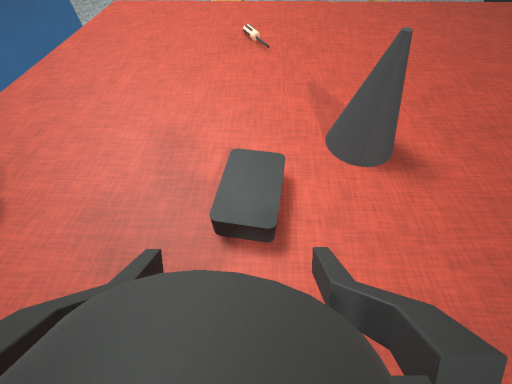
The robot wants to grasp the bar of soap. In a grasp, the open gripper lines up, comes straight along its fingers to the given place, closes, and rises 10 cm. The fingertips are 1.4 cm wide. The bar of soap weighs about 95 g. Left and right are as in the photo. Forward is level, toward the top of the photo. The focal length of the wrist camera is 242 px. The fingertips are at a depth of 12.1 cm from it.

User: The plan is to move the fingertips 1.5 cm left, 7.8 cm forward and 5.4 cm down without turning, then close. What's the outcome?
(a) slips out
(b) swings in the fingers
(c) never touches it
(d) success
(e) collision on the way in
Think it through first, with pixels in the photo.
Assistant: Open fingertips: [185, 198] and [271, 197]
Their height above the table: 2.2 cm
Way in: a finger hits the bar of soap at [273, 208].
Answer: e

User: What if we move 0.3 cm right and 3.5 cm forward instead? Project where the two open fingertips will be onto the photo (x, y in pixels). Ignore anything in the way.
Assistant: [181, 203] and [308, 202]
